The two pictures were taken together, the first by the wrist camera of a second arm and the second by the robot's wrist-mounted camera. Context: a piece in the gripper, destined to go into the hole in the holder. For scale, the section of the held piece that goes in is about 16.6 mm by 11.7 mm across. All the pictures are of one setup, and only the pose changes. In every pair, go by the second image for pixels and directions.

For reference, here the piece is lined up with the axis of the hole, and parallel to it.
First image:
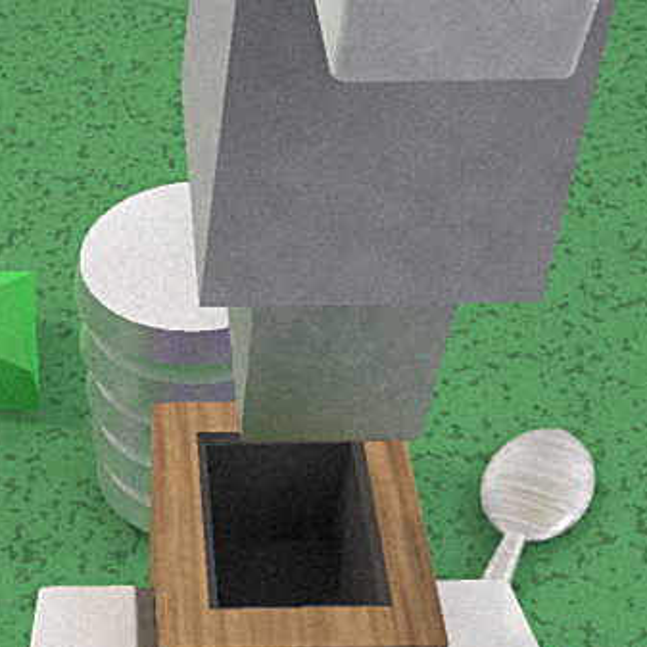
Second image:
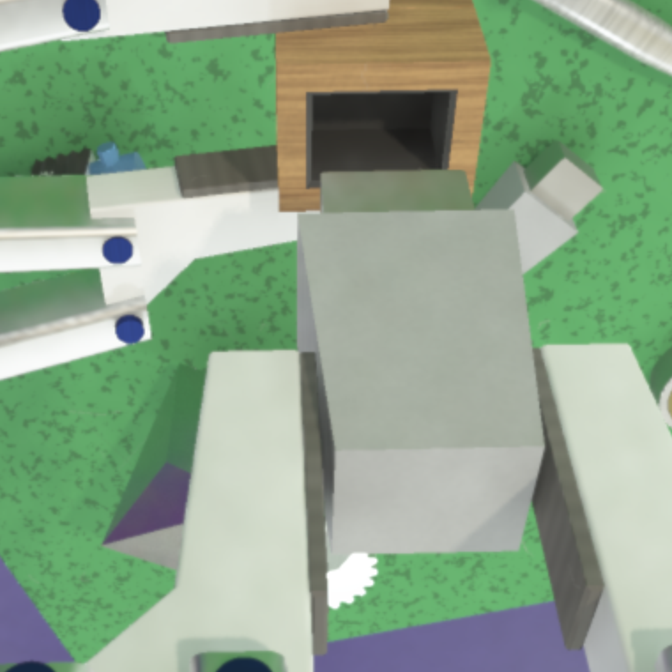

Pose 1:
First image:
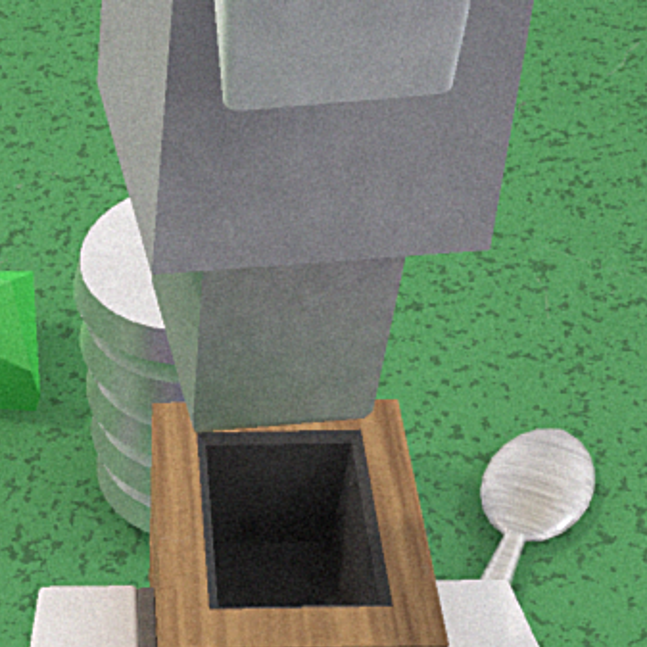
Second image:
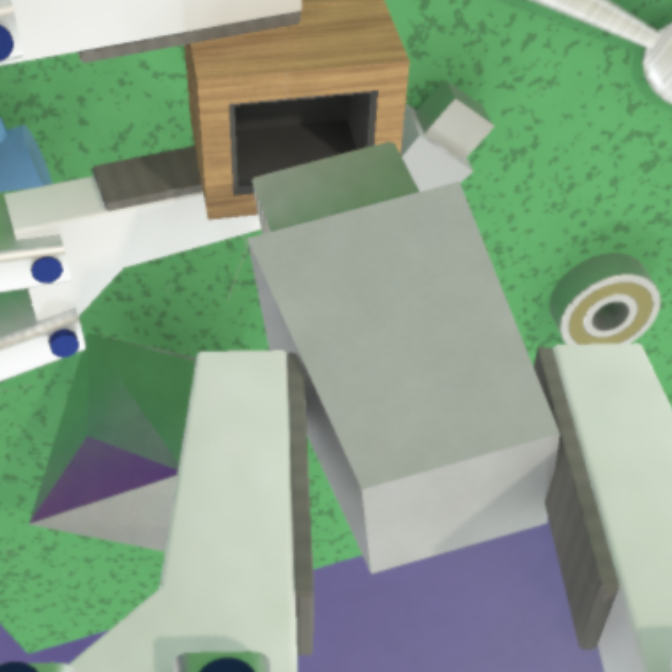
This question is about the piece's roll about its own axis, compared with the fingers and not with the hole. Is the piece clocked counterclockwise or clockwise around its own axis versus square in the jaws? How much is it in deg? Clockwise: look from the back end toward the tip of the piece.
counterclockwise, 7°
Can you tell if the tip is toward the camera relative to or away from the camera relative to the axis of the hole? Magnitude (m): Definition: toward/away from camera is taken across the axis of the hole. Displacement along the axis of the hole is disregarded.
toward, 0.0042 m
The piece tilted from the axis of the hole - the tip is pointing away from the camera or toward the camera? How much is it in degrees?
toward, 2°
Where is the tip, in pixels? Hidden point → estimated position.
[326, 197]
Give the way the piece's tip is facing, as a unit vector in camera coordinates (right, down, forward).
[-0.24, -0.77, 0.59]

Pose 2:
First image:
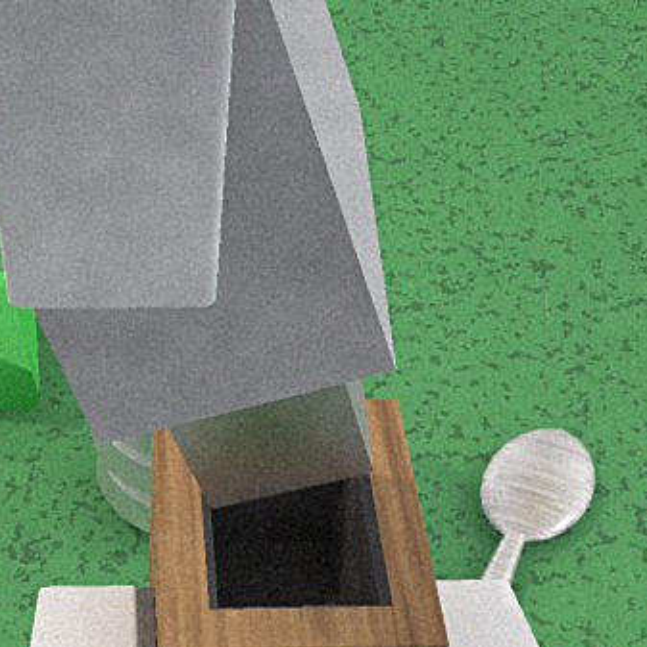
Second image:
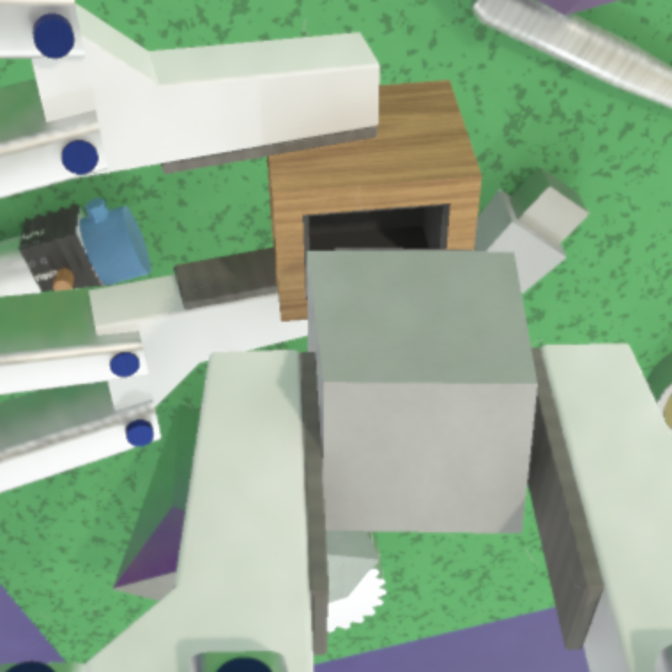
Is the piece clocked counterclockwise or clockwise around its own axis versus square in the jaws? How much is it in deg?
0°
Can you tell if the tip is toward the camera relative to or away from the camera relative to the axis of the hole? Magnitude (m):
toward, 0.0008 m
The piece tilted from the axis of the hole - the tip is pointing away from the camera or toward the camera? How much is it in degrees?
away, 22°
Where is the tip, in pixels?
[401, 292]
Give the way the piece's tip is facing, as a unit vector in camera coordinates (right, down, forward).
[0.05, -0.46, 0.89]

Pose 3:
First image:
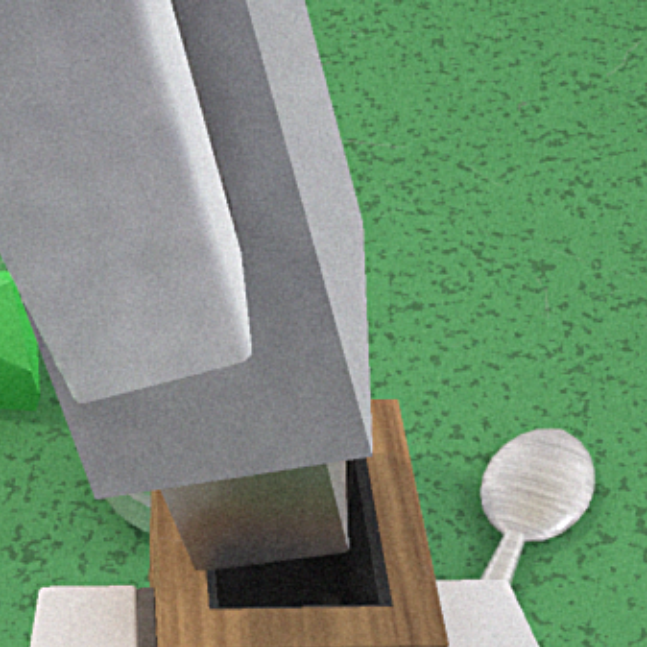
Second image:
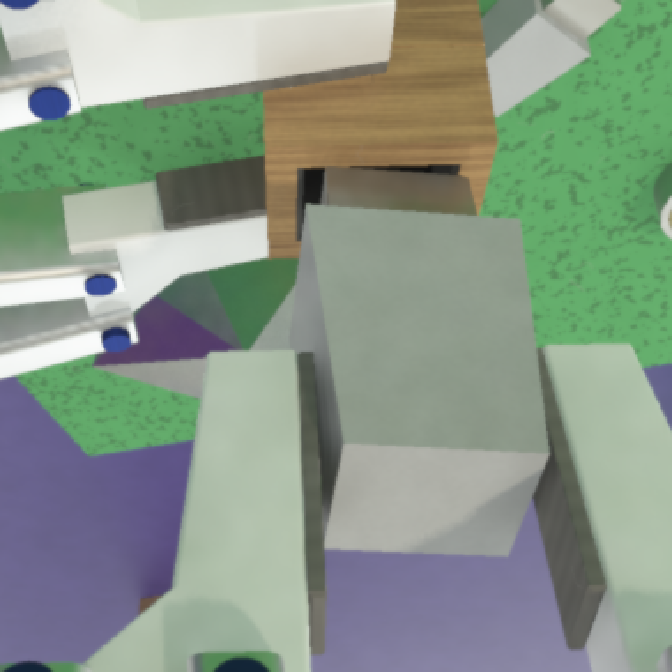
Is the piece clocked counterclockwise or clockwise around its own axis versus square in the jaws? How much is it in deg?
clockwise, 6°
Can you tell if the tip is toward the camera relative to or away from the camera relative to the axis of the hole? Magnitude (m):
toward, 0.0011 m
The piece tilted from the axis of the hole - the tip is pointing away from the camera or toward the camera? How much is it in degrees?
away, 18°
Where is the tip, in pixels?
[388, 211]
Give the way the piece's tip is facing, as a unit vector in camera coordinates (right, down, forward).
[-0.02, -0.74, 0.68]
